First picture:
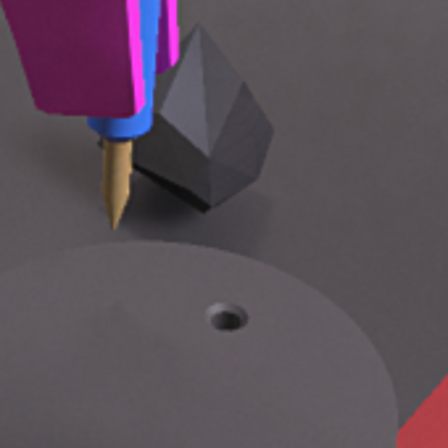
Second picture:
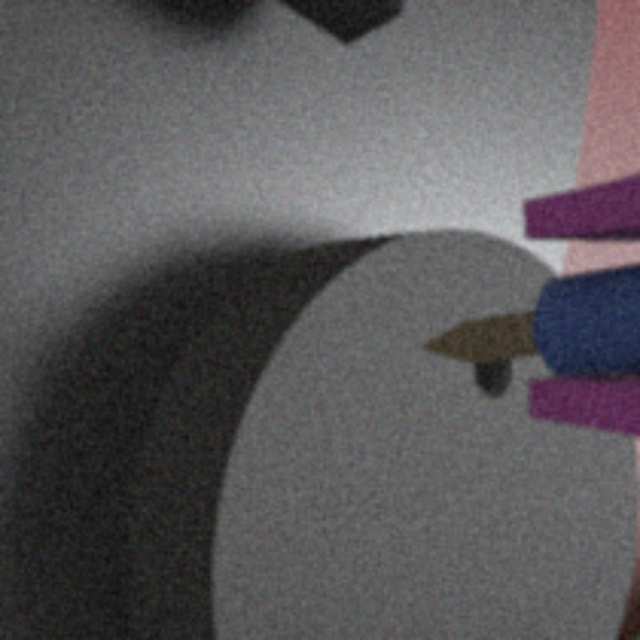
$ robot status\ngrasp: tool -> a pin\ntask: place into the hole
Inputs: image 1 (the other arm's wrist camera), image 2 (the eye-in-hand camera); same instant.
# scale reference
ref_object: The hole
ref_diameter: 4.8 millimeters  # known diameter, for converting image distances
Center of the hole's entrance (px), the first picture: (226, 316)
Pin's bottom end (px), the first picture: (113, 228)
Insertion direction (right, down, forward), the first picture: [-0.04, 0.70, 0.71]
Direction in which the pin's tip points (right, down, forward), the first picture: [-0.07, 0.76, 0.65]
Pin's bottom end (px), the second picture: (424, 347)
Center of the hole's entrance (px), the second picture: (493, 370)
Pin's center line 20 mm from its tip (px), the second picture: (592, 325)
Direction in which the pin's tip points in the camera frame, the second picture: [-0.53, 0.09, 0.84]
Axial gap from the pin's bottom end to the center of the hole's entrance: 8 mm
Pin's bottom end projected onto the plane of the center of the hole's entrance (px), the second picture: (363, 347)
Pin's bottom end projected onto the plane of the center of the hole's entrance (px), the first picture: (112, 273)

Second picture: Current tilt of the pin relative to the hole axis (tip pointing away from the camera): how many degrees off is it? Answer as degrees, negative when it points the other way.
0

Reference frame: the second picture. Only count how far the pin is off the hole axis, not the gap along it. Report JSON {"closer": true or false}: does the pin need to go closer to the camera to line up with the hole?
{"closer": false}

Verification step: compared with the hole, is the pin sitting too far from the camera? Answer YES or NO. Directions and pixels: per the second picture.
NO

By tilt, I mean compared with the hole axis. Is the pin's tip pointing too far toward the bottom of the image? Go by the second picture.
Yes

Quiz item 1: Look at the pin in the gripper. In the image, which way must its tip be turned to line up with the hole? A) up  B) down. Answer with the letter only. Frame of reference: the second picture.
A

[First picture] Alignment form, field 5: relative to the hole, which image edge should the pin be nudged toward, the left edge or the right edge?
Right edge

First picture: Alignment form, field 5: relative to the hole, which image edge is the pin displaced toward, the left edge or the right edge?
Left edge
